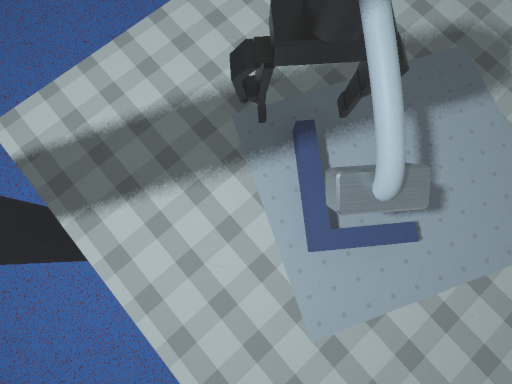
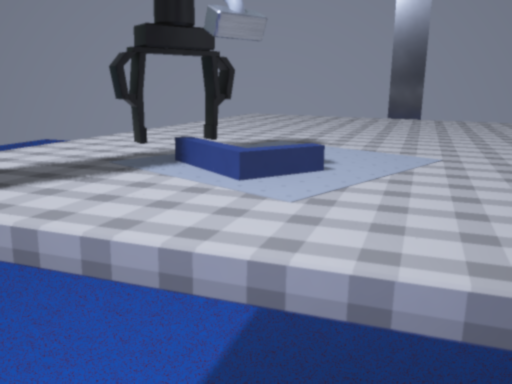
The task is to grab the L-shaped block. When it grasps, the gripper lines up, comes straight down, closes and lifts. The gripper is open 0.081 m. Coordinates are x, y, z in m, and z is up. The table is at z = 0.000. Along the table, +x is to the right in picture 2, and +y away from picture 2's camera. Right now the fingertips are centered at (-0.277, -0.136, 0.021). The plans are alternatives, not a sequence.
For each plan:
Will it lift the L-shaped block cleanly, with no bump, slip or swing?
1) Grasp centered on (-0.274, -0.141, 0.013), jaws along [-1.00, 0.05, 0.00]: No
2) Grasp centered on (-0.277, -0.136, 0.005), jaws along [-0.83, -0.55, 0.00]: No
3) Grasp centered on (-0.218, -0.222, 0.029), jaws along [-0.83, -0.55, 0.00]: No
